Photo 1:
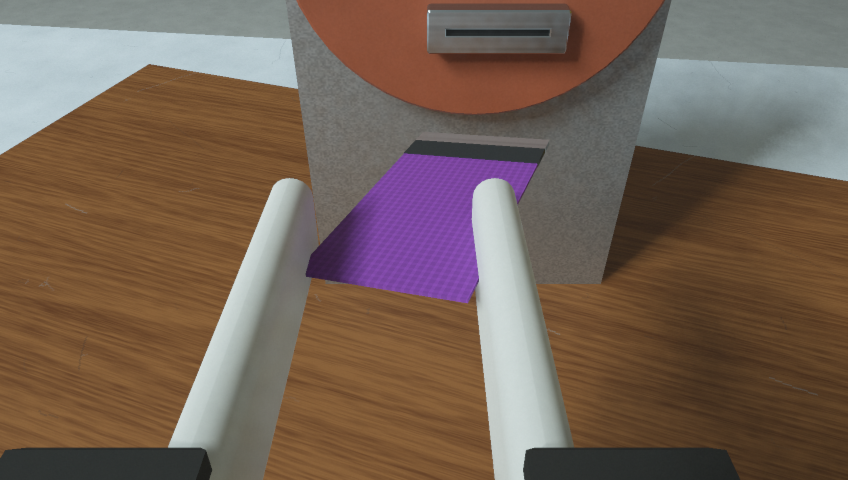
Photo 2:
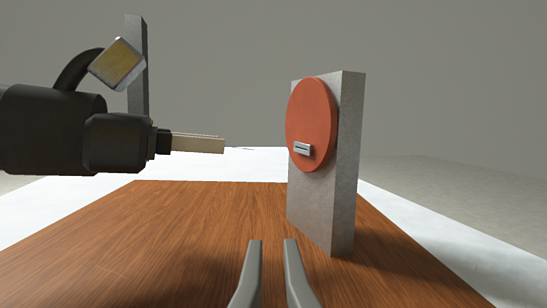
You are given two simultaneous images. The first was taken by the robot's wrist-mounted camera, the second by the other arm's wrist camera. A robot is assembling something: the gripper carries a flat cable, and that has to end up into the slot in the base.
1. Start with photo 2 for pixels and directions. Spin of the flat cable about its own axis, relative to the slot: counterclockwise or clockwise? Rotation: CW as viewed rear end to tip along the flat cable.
Counterclockwise
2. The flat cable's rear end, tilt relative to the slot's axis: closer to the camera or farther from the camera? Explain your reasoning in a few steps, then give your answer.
If it were straight, the flat cable would be seen about 72° from end-on
It's seen about 92° from end-on
Its rear end leans 92 - 72 = 20° farther from the camera, so its tip points closer to the camera
=> Farther
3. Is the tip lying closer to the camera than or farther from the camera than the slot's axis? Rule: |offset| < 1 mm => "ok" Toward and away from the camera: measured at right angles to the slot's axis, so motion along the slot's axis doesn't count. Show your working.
Photo 2: tip at (254, 149), slot at (301, 148)
Photo 1: tip at (484, 137), slot at (498, 33)
Let g be the gap along the axis, d the offset away from photo 2's camera, and s the offset downward in photo 2
s ≈ 0.6 mm
In photo 2 it looks 46.9 mm out along the axis: 0.88 g + 0.47 d = 46.9
In photo 1 it looks -7.2 mm across the axis (right is positive): -0.99 d - 0.16 s = -7.2
Solving: g = 49.5 mm, d = 7.2 mm
=> Farther
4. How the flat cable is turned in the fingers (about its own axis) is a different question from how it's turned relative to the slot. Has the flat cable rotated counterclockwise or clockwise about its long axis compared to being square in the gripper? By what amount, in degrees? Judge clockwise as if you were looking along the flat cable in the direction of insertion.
6° counterclockwise
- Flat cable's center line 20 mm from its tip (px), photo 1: (450, 184)
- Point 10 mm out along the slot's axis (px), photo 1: (501, 49)
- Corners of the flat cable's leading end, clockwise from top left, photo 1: (424, 131), (548, 139), (548, 144), (424, 135)
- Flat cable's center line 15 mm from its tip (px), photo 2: (239, 148)
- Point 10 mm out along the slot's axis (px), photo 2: (292, 148)
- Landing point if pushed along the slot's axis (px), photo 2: (297, 148)
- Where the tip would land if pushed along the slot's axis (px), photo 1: (470, 39)
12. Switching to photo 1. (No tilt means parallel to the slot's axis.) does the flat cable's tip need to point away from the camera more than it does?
no
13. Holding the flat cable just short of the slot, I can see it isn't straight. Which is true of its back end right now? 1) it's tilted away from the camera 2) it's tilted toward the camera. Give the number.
2
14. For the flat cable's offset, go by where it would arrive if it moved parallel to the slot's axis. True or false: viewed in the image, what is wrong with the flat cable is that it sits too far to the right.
False
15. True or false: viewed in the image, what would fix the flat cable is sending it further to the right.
True
